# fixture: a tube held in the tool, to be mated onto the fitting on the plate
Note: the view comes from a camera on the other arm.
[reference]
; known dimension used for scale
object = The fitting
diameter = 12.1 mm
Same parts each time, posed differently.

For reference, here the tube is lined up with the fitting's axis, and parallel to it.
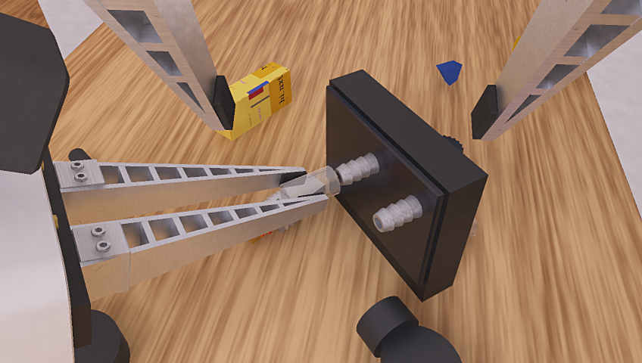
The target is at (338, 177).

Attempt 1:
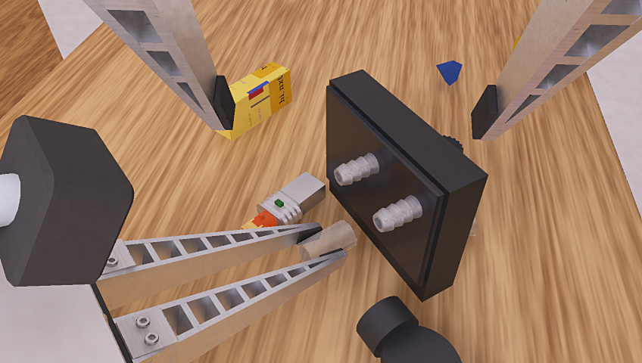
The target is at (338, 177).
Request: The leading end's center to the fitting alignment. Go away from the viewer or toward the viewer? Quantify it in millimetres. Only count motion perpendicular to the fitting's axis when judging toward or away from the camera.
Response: 8.3 mm toward
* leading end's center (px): (348, 232)
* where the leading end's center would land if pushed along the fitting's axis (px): (355, 229)
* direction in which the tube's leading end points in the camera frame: [0.81, -0.40, 0.43]

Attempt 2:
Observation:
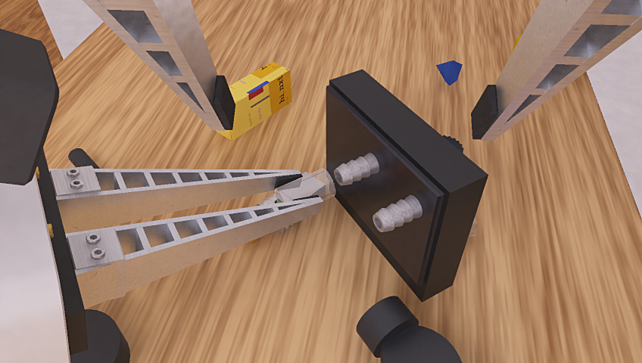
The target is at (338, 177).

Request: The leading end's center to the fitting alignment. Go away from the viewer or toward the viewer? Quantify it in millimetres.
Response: 1.8 mm toward
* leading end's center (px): (328, 181)
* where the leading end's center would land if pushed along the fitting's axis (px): (337, 178)
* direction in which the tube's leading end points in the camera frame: [0.87, -0.39, 0.30]

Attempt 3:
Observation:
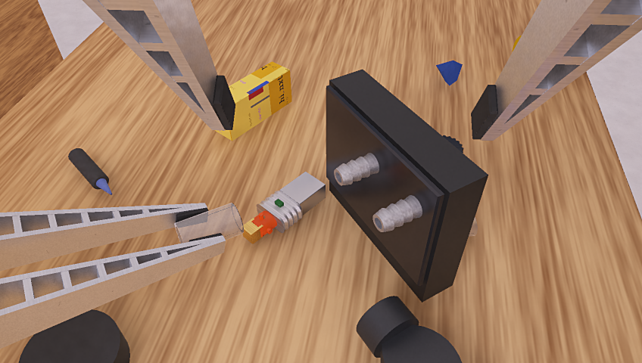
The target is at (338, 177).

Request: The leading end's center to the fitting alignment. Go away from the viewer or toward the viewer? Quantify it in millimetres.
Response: 4.2 mm away
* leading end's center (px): (237, 217)
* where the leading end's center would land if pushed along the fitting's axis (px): (340, 175)
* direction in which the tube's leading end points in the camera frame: [0.87, -0.32, 0.38]

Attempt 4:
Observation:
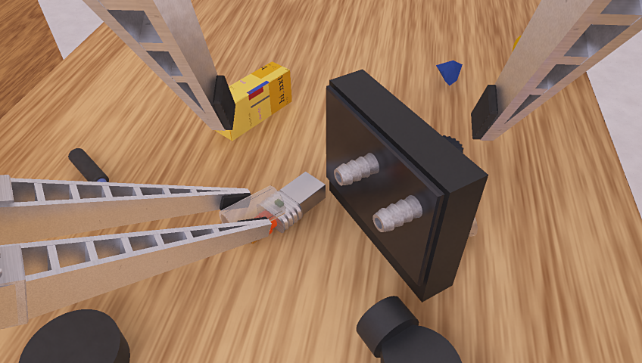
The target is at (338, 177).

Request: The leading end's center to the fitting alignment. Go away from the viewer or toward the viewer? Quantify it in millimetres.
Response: 5.1 mm away
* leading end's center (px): (277, 199)
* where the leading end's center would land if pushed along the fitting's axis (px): (340, 173)
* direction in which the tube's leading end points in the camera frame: [0.80, -0.43, 0.42]

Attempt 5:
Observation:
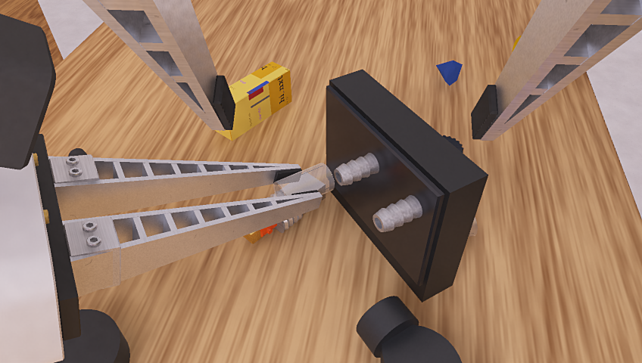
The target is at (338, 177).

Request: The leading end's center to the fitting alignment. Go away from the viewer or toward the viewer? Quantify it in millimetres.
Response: 2.8 mm toward
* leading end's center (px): (326, 176)
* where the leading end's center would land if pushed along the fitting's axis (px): (334, 173)
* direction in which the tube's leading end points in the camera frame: [0.84, -0.37, 0.39]

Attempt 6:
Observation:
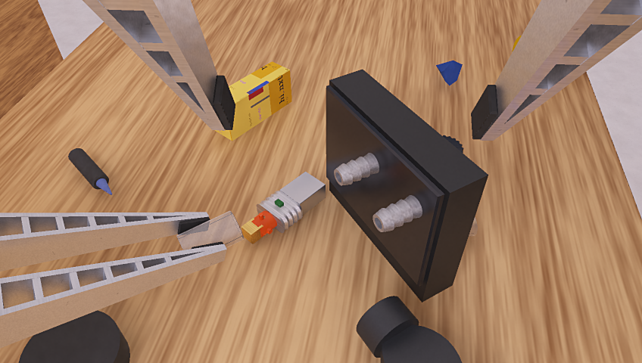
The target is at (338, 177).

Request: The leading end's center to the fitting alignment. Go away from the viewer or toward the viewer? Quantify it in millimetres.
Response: 3.0 mm toward
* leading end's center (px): (237, 224)
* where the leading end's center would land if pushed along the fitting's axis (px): (338, 182)
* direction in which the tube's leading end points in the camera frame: [0.86, -0.42, 0.28]

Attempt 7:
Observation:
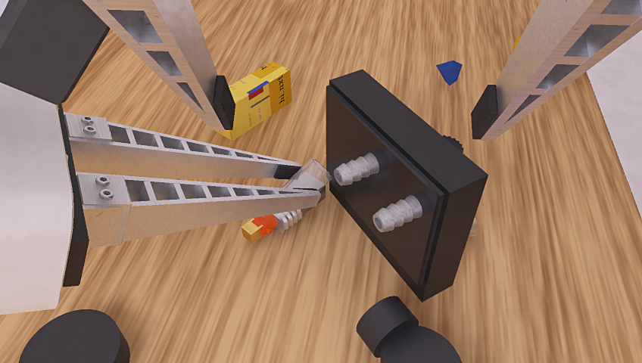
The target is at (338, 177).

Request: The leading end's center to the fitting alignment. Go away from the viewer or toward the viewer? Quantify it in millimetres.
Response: 7.3 mm toward
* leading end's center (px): (322, 168)
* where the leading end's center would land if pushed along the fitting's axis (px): (328, 165)
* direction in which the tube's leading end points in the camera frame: [0.70, -0.70, 0.12]
